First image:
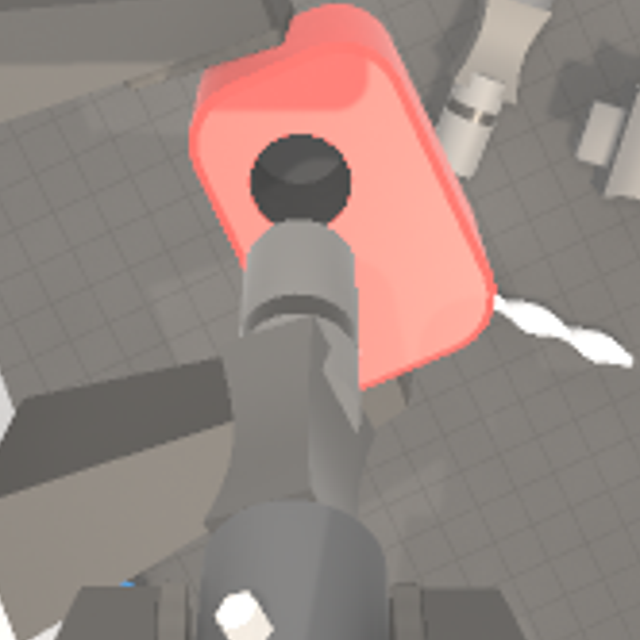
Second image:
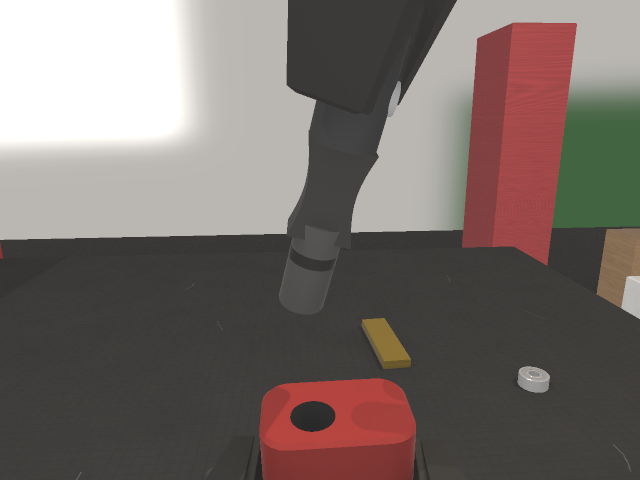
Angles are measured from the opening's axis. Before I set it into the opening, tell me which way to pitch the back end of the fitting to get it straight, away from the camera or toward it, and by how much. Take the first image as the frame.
Toward the camera by 16°

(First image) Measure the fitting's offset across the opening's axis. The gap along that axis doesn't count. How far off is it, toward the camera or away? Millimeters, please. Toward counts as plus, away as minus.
+2.0 mm

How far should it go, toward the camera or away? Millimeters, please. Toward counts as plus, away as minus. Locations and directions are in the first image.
-2.0 mm

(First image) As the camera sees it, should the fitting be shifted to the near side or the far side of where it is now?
the far side
